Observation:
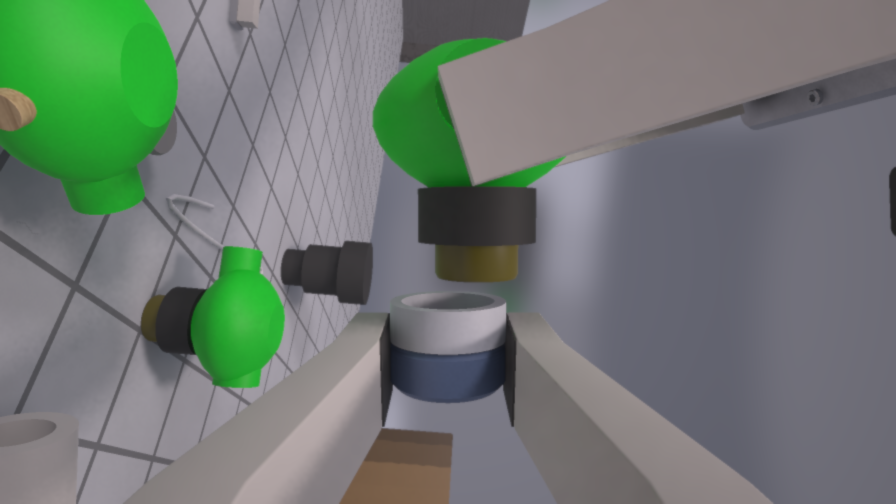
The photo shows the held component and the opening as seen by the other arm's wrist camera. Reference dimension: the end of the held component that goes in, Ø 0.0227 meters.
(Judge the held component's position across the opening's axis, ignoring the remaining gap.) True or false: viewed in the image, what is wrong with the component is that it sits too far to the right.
True
